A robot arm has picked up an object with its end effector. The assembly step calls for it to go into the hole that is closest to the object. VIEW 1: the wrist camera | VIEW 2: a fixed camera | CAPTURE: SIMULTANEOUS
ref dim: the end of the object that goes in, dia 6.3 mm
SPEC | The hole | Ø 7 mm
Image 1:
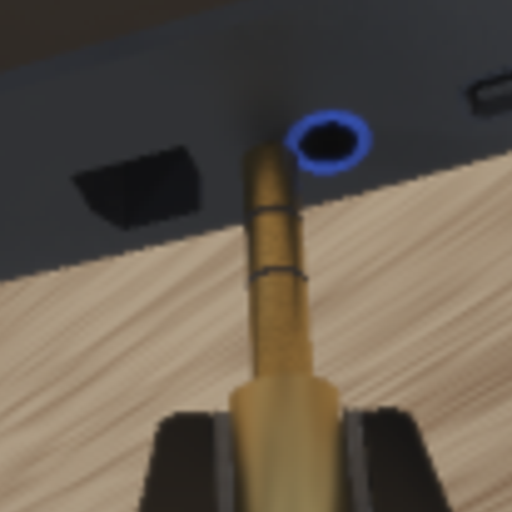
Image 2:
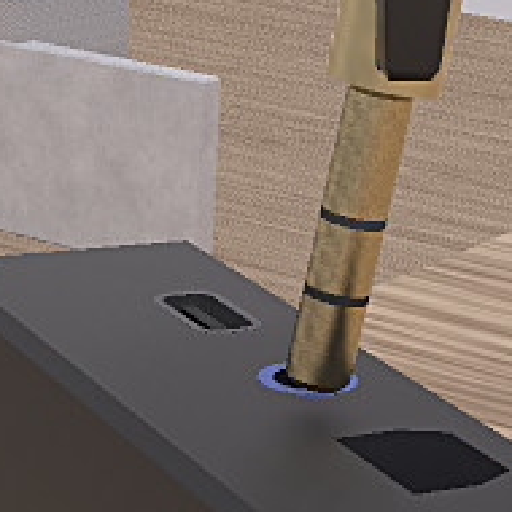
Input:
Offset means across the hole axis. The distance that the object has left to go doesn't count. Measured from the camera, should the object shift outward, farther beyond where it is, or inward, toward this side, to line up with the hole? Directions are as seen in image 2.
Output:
Outward
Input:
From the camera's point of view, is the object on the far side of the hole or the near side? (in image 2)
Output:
The near side
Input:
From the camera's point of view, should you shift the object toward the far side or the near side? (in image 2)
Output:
The far side
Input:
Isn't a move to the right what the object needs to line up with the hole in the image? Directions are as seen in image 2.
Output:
No
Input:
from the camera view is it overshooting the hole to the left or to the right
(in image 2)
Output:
to the right
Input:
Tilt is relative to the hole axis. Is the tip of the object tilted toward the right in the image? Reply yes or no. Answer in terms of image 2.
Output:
no
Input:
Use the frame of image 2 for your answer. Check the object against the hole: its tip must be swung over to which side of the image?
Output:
Right
